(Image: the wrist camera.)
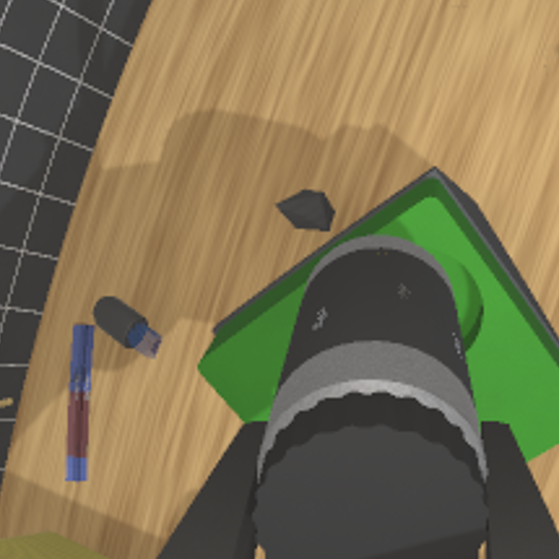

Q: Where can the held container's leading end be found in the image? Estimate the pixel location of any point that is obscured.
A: (378, 305)
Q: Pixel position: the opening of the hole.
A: (414, 311)
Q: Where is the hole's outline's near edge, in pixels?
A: (423, 246)
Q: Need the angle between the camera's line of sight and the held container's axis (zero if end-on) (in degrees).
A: 22 deg
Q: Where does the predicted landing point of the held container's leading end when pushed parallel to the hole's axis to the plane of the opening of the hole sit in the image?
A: (385, 271)
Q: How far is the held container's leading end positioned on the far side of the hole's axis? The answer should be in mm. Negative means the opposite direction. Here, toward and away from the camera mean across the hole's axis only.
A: -13.0
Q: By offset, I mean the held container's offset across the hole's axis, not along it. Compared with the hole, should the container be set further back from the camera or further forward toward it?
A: Further back
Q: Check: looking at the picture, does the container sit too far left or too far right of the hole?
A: Too far left
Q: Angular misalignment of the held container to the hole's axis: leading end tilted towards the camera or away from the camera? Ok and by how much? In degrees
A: 0 deg
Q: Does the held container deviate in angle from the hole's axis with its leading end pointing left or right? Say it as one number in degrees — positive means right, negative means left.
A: -3
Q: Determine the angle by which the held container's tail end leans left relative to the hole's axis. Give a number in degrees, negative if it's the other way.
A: -3
